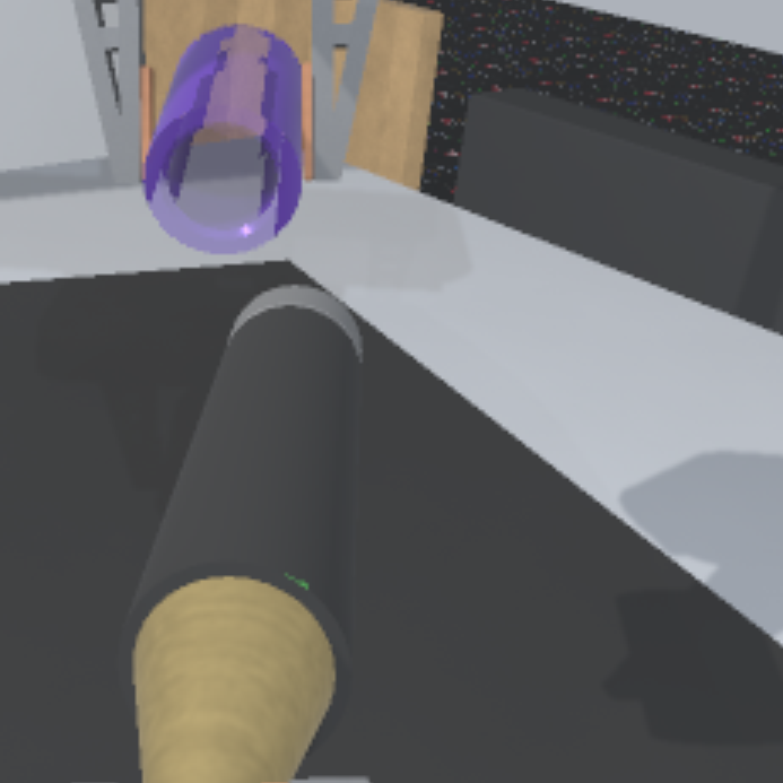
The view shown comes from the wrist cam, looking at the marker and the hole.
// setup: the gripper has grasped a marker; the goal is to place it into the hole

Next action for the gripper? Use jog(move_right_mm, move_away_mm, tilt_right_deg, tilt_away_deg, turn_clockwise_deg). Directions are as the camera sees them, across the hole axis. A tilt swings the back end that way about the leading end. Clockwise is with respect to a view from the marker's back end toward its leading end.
jog(-11.6, -1.8, 3, 11, 0)
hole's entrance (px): x=222, y=181
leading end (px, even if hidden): x=296, y=346
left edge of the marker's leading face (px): x=240, y=339
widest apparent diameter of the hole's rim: 110 px
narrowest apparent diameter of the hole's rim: 103 px
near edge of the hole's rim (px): x=227, y=129
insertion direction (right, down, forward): [0.09, -0.42, 0.90]
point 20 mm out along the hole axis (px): x=212, y=236
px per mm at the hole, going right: 7.0
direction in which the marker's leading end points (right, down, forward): [0.13, -0.23, 0.96]
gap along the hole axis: 44.9 mm
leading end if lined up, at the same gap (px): x=196, y=321
